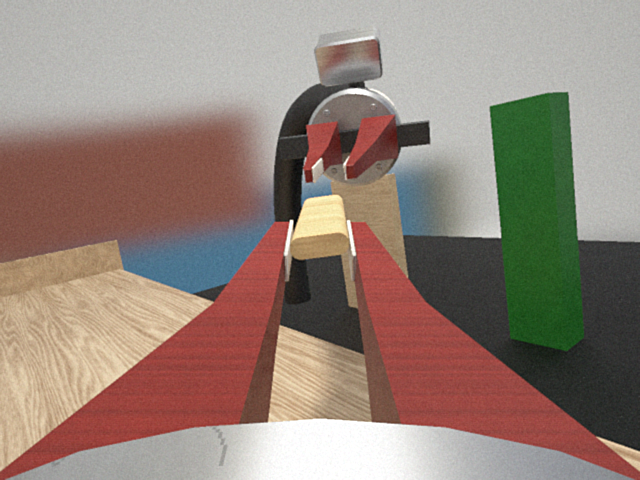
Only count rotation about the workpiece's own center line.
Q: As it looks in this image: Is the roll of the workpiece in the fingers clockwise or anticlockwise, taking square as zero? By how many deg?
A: 8° anticlockwise
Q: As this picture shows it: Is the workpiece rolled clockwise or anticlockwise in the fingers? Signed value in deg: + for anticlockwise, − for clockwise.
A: 8
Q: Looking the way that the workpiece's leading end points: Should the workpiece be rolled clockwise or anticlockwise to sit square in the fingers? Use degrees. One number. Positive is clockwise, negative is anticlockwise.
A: 8
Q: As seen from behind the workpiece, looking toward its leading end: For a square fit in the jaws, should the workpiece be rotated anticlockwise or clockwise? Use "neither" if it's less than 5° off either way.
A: clockwise
